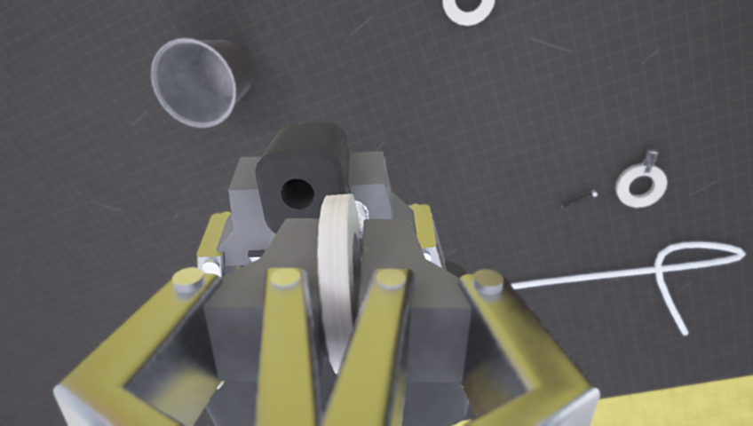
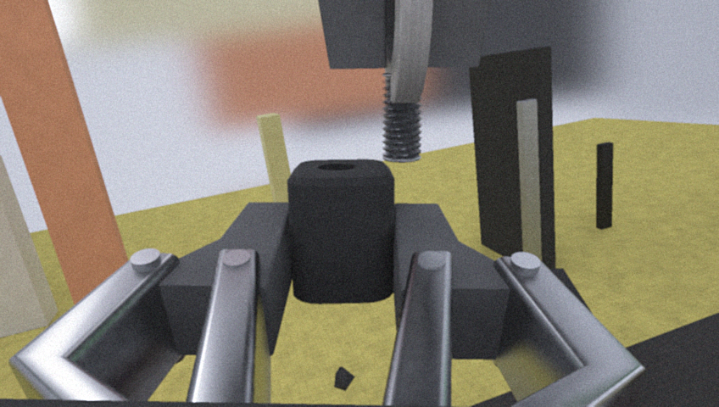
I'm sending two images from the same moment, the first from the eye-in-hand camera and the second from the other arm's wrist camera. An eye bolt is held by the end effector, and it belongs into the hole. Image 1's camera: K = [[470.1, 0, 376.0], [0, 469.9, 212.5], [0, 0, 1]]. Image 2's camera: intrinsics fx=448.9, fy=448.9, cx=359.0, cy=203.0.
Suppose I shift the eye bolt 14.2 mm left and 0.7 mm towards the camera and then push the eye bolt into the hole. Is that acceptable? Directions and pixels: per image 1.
Not yet. Tilt the eye bolt's back end 2 degrees towards the camera, pivoting on its tip. Then make that move, and push it straight in.
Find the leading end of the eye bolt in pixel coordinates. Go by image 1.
(352, 213)
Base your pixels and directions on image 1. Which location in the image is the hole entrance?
(297, 194)
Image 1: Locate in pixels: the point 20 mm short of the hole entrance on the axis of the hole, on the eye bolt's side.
(283, 232)
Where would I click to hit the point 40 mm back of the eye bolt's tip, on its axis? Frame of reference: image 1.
(341, 324)
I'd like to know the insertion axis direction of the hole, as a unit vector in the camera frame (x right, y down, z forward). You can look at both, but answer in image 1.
[0.00, -0.44, 0.90]
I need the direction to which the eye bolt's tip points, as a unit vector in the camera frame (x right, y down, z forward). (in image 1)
[0.00, -0.47, 0.88]
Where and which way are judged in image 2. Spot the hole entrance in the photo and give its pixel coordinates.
(337, 166)
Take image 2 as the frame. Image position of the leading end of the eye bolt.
(401, 158)
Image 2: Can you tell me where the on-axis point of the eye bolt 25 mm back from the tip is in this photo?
(403, 25)
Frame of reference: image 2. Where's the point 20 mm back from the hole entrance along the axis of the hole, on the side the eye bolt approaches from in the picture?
(334, 68)
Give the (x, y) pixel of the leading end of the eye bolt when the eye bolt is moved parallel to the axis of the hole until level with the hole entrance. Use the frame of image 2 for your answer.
(401, 170)
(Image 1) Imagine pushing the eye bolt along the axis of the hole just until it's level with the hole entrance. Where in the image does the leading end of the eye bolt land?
(353, 209)
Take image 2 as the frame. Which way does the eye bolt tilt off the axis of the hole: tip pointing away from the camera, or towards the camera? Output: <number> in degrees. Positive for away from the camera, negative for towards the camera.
2
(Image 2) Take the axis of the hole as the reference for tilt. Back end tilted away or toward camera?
toward
